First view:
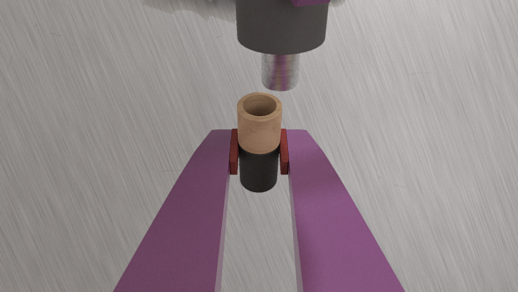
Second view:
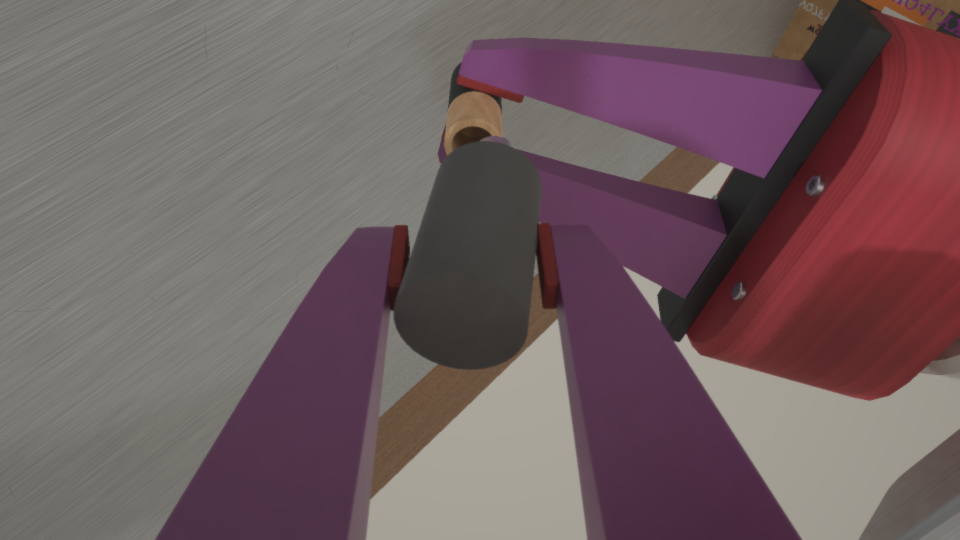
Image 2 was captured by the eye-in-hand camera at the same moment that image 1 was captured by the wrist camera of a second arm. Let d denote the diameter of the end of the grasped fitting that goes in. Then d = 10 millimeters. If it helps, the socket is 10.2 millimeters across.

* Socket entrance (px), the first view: (259, 105)
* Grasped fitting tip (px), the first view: (279, 82)
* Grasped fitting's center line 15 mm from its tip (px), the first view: (281, 28)
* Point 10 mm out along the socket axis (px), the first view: (260, 77)
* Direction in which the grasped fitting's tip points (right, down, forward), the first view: [0.01, 0.78, 0.63]
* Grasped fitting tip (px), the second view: (495, 155)
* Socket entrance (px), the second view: (473, 145)
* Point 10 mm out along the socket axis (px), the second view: (472, 168)
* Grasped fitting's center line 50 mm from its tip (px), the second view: (462, 313)
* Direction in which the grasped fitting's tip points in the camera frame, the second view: [0.13, -0.65, 0.75]
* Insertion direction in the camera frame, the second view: [0.02, -0.65, 0.76]
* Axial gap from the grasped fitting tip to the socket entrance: 11.1 mm
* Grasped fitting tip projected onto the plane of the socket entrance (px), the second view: (495, 130)
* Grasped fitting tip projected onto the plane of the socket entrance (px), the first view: (277, 113)
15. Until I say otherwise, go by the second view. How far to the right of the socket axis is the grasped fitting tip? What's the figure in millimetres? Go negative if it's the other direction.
5.1
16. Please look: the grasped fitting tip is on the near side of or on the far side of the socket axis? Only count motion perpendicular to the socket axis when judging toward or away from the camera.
Near side
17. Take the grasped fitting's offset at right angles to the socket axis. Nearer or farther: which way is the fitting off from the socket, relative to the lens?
Nearer
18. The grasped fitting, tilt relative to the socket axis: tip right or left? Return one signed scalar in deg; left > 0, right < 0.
-6
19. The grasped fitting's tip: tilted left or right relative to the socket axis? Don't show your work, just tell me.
Right
